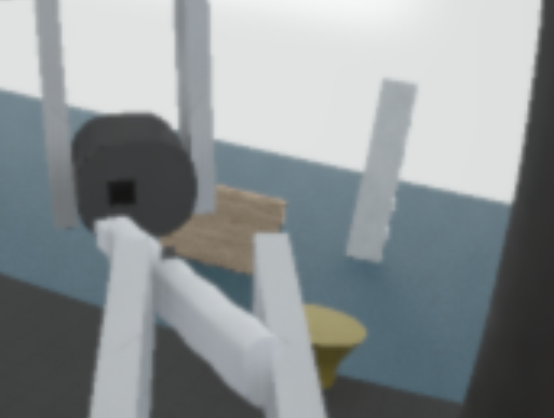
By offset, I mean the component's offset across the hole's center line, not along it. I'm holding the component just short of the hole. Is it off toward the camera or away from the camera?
It's off away from the camera.
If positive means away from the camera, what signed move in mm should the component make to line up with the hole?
-2 mm
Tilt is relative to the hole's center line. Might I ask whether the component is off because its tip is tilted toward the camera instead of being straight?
No
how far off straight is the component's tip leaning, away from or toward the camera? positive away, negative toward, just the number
+5°
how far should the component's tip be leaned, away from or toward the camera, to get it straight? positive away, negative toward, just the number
-5°
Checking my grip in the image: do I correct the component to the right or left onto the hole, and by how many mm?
Right, 3 mm
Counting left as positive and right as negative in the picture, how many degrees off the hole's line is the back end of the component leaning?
-12°
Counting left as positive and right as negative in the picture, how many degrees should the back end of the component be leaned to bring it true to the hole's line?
12°
